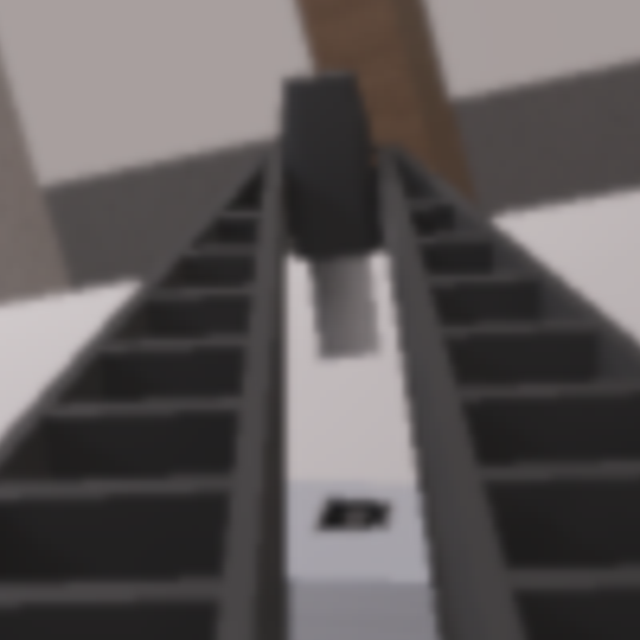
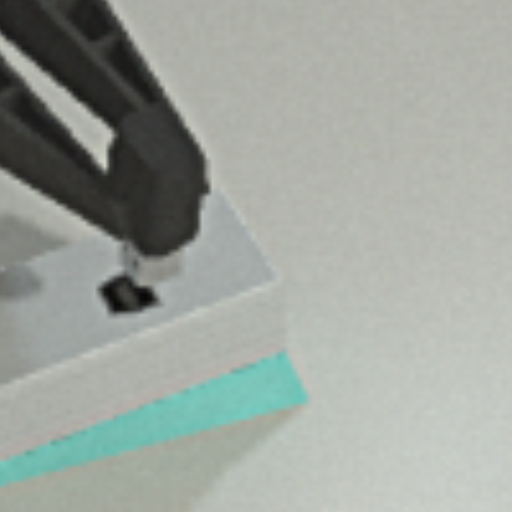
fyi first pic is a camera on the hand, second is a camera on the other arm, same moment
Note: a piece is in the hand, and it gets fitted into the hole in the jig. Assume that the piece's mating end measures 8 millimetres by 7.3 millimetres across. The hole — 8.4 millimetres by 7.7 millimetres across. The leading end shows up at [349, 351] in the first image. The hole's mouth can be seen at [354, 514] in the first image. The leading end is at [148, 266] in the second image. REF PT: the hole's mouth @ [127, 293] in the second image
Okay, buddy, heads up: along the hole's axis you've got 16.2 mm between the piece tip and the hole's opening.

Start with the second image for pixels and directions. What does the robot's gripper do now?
Swing the piece's back end 5.0 degrees to the left and 5.5 degrees further from the camera, pivoting on its leading end. Twist it 9.3 degrees clockwise, as seen from its back end. Shift the piece 3.8 mm to the left and 8.5 mm further from the camera. Then push it straight in.
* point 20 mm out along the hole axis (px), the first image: [341, 349]
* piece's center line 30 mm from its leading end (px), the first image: [321, 98]
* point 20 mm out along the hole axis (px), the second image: [120, 214]
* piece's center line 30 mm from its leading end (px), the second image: [157, 147]
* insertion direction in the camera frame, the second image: [0.16, 0.55, 0.82]
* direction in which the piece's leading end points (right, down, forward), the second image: [0.07, 0.48, 0.88]
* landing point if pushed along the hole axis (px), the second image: [152, 329]
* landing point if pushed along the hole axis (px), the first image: [359, 479]

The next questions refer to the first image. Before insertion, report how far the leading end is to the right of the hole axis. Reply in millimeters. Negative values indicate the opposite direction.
0.9
